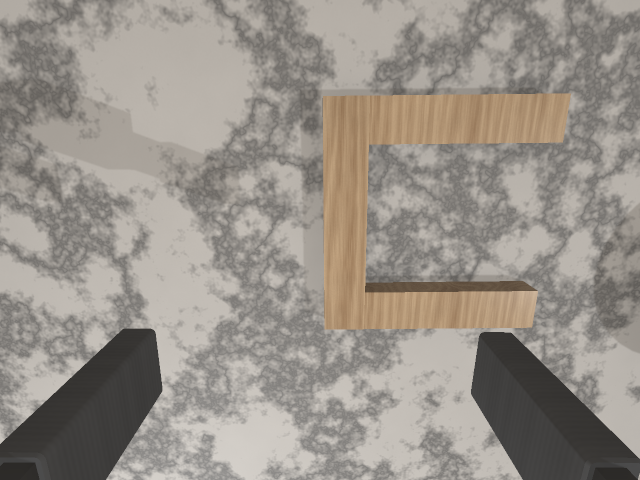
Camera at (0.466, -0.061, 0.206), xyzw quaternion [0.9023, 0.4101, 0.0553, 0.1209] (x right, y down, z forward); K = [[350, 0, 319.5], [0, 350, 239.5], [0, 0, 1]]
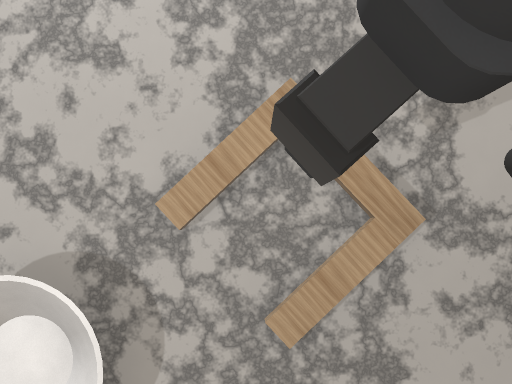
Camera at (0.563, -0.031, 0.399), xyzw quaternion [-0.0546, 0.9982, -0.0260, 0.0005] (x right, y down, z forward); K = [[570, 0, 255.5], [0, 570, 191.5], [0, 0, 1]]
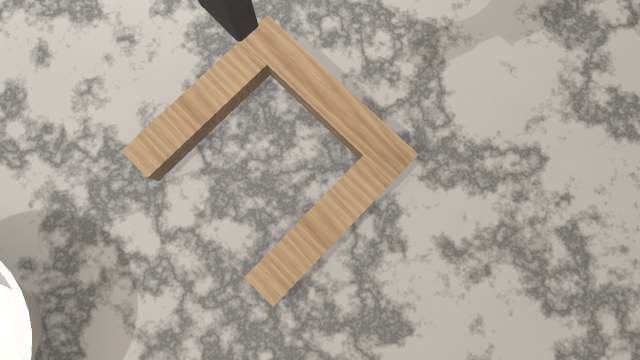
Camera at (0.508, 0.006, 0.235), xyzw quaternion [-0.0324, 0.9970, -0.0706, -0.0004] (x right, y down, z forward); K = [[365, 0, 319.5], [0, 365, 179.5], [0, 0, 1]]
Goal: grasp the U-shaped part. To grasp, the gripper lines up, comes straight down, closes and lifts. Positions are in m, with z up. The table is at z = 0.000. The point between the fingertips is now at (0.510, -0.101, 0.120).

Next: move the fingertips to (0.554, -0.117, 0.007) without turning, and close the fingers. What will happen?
A finger hits the U-shaped part on the way in.

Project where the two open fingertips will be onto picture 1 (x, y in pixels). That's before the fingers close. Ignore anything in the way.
(274, 313) and (414, 314)

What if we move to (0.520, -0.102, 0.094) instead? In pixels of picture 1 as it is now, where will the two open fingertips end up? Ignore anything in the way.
(210, 336) and (456, 338)
